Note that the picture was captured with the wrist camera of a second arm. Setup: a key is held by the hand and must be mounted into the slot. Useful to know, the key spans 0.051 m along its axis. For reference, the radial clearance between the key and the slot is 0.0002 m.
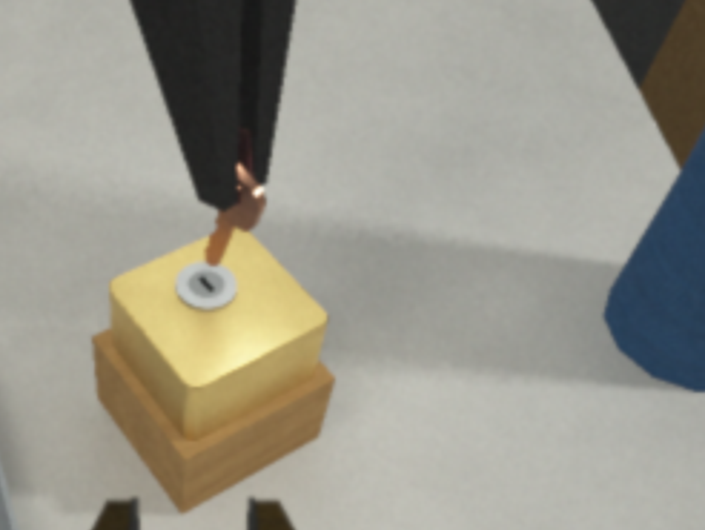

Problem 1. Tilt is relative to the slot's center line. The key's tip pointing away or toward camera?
away
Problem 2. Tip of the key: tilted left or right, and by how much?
Left by 9°
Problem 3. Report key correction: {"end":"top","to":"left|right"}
{"end":"top","to":"left"}
